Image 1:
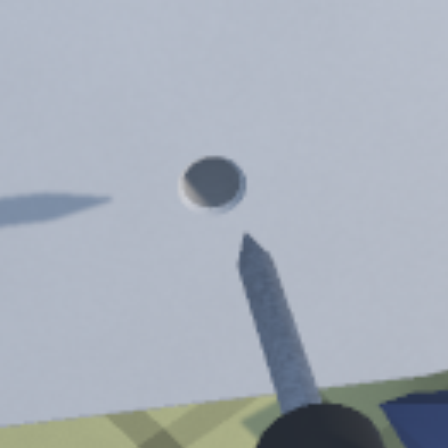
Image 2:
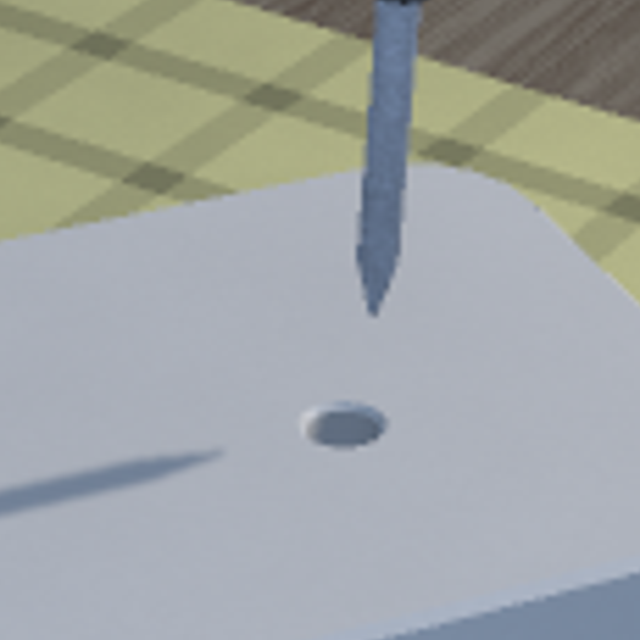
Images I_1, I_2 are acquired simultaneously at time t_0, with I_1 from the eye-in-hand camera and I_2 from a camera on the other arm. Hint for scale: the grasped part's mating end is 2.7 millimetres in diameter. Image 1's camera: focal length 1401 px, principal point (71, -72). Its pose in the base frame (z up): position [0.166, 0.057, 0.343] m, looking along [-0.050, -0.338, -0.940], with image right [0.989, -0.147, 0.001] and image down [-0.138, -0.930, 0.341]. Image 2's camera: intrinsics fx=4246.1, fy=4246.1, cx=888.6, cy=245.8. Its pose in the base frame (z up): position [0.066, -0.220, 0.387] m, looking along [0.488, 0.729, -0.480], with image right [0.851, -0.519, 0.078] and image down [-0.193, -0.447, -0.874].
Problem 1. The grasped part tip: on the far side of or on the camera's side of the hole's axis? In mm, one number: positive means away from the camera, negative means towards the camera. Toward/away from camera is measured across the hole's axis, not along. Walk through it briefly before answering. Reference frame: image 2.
Image 2: tip at (373, 316), hole at (343, 424)
Image 1: tip at (246, 235), hole at (212, 185)
Let g be the gap along the axis, d the offset away from image 2's camera, and s the offset to the right in image 2
s ≈ 1.8 mm
In image 2 it looks 7.0 mm out along the axis: 0.85 g + 0.52 d = 7.0
In image 1 it looks 4.2 mm out along the axis: 0.51 g - 0.76 d + 0.41 s = 4.2
Solving: g = 7.8 mm, d = 0.7 mm
Answer: 0.7

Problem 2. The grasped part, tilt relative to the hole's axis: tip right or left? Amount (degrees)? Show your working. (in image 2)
Tip at (373, 316)
20 mm back along its center line: (396, 36)
If it were straight, that would be at (379, 38)
The difference has a component of 16.8 px right
At about 16.11 px/mm, that's 16.8 / 16.11 = 1.0 mm
Its tail end leans asin(1.0 / 20) = 3° that way, so its tip points left
Answer: Left, 3 deg
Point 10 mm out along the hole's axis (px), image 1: (224, 252)
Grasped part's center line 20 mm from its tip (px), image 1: (300, 402)
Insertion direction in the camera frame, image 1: [0.00, -0.34, 0.94]
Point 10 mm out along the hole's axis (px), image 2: (345, 291)
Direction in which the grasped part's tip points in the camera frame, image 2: [-0.13, 0.88, 0.45]
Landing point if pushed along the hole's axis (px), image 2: (370, 419)
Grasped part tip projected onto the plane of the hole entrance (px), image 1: (235, 184)
